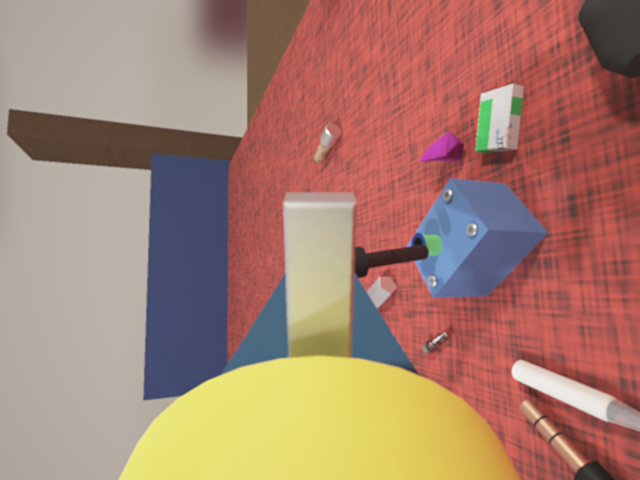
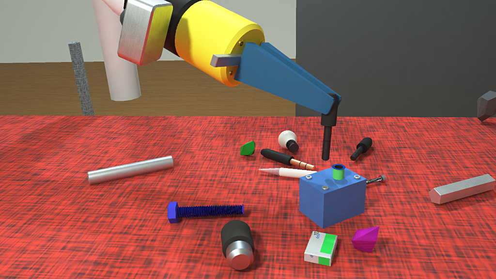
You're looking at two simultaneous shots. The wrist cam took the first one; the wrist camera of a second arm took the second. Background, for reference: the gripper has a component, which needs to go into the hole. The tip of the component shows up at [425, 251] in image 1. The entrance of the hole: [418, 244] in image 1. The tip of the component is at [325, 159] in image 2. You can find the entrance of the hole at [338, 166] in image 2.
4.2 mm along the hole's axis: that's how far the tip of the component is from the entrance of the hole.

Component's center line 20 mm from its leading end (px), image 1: [383, 258]
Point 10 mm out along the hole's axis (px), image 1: [399, 244]
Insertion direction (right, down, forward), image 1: [0.93, 0.03, 0.37]
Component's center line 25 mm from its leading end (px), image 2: [327, 130]
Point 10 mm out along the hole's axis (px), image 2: [339, 155]
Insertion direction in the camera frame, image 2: [0.04, 0.92, 0.38]
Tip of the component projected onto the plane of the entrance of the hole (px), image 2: [325, 164]
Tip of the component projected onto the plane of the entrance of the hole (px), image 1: [434, 251]
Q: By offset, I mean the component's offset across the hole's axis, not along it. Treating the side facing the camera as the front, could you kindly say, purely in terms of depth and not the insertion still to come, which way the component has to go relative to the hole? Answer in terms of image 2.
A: Toward the front
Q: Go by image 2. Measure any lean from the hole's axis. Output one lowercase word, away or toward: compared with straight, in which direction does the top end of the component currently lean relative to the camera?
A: away
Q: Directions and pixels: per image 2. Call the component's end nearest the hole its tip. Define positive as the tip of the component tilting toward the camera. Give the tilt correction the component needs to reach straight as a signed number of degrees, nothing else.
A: -9
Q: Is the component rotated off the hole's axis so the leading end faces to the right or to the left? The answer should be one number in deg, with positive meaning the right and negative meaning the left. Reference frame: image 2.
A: -3
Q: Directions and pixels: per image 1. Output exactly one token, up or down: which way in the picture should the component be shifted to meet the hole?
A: up
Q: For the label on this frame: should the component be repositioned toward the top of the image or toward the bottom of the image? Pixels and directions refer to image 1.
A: Top
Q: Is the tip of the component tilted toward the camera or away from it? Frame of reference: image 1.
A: toward
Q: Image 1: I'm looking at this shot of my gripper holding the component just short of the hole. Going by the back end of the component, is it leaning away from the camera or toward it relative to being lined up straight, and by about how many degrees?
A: Away from the camera, 2°
